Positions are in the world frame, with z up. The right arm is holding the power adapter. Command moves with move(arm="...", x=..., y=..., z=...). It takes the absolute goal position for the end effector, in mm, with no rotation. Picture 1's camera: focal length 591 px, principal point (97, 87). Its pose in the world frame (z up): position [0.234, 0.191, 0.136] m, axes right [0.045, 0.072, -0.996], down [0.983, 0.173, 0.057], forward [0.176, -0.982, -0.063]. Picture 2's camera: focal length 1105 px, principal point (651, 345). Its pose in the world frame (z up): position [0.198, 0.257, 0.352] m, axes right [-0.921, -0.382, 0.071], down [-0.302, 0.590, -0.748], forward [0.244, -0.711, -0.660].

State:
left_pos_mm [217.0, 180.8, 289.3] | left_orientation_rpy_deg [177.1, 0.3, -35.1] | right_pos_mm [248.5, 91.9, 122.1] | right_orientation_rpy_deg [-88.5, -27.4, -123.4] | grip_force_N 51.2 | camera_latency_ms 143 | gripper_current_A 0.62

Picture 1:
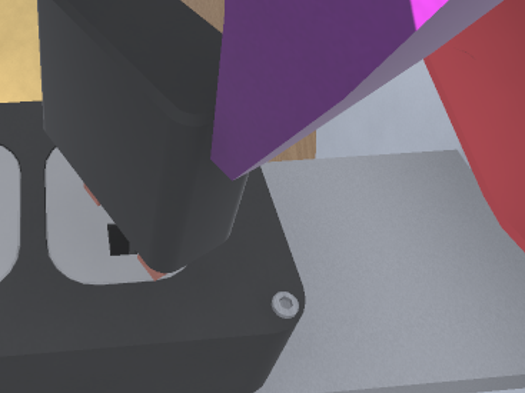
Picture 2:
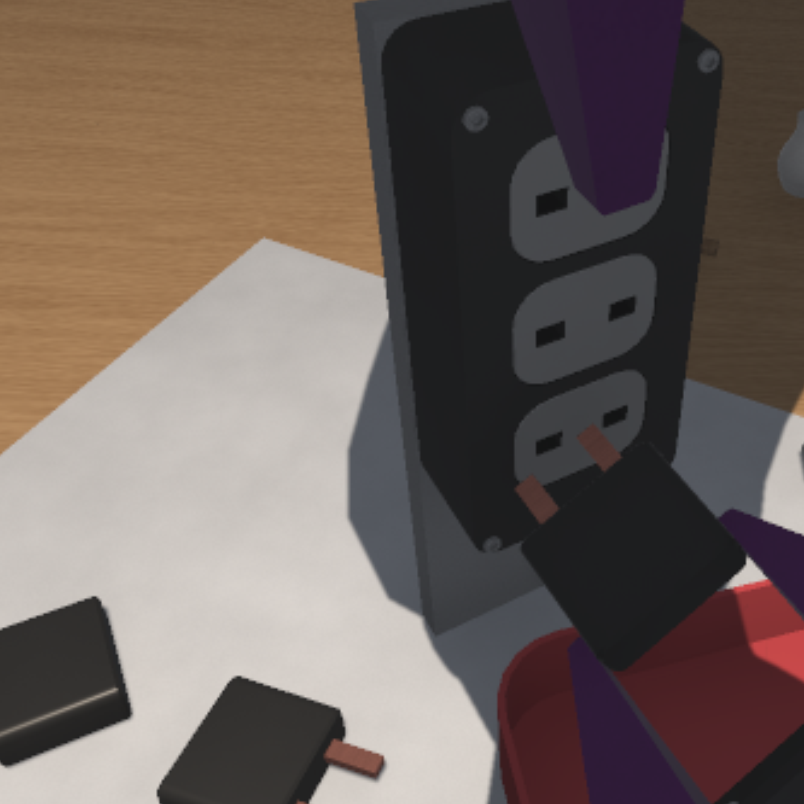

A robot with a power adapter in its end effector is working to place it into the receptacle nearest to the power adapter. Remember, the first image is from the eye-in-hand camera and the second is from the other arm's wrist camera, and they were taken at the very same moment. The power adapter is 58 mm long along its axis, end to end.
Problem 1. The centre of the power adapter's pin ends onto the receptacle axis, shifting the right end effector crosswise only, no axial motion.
move(arm="right", x=241.9, y=82.2, z=122.4)
